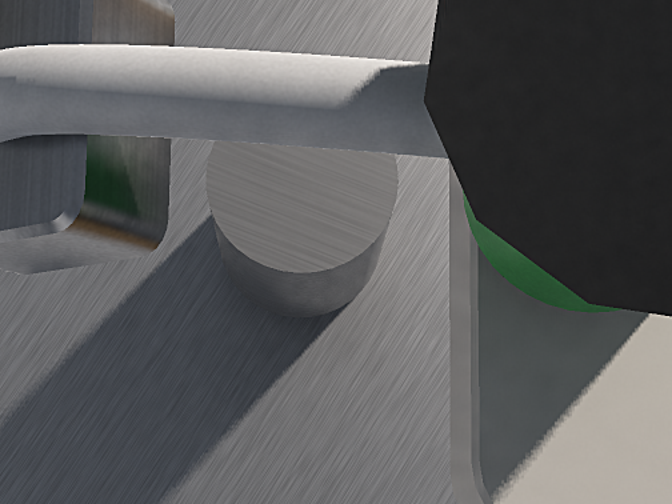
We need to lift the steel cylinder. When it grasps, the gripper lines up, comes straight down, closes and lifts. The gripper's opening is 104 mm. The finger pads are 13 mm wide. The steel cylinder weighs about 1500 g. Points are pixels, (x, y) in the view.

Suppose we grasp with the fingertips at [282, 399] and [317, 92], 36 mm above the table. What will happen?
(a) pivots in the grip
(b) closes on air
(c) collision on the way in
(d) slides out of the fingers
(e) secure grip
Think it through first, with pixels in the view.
Way in: clear.
The fingers overlap it by 34 mm from their tips.
Width at the pads: 57 mm
Once gripped, the pads press on it head-on.
Weight: about 1500 g
Center of mass: [301, 211], 1 mm horizontally from the middle of where it's gripped
The pads can hold that.
Answer: e
